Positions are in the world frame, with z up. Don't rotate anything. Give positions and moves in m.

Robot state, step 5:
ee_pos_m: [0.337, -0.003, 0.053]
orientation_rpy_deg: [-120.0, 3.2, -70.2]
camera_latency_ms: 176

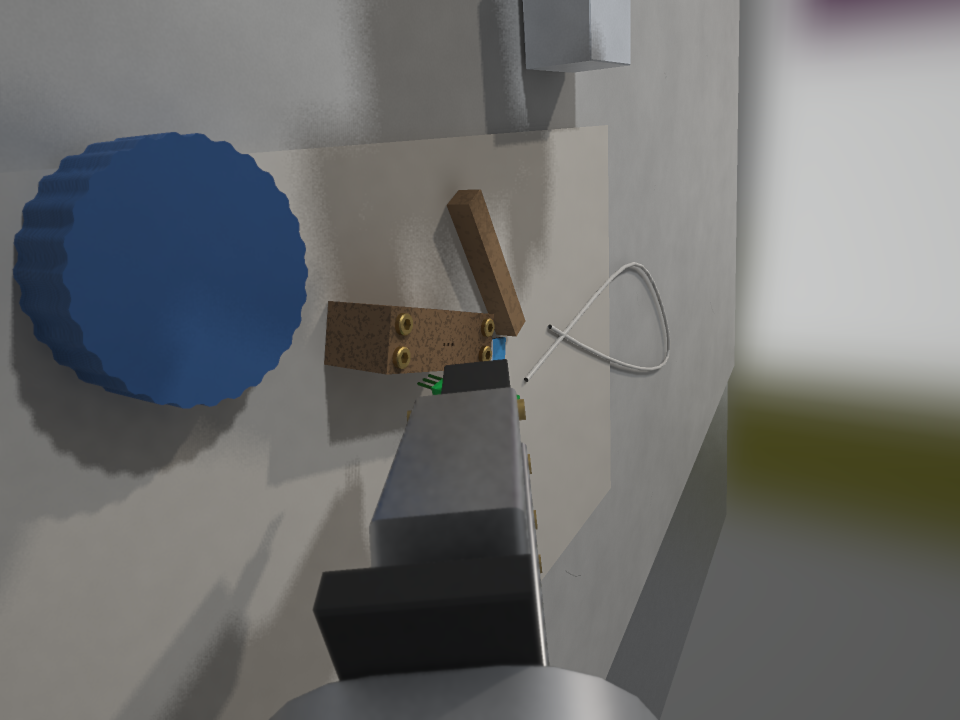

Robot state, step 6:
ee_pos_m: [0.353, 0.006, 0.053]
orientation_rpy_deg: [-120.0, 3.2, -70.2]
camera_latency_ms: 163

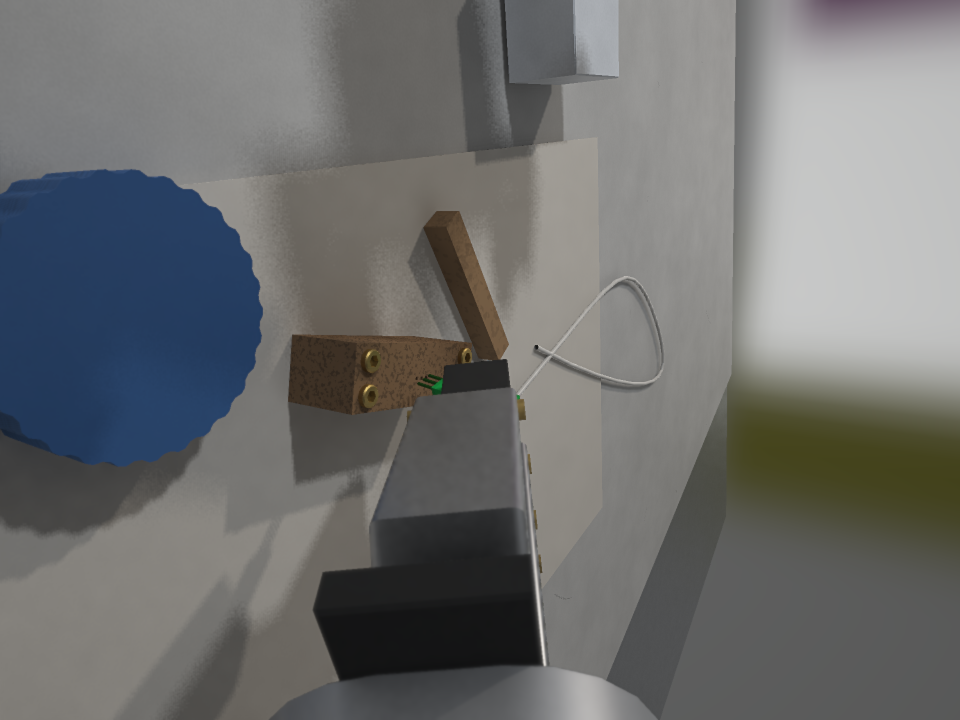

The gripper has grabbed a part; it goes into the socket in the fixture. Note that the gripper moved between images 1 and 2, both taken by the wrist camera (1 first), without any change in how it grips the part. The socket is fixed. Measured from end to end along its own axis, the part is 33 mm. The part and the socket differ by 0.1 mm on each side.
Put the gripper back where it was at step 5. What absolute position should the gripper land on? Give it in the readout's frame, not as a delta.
[0.337, -0.003, 0.053]

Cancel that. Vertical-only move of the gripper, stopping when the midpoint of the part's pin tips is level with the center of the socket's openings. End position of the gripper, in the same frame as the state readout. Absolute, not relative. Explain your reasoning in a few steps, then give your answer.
Now at [0.353, 0.006, 0.053]
Move by [0.000, 0.000, -0.007]
x: 0.353 + 0.000 = 0.353
y: 0.006 + 0.000 = 0.006
z: 0.053 - 0.007 = 0.046
Final answer: [0.353, 0.006, 0.046]
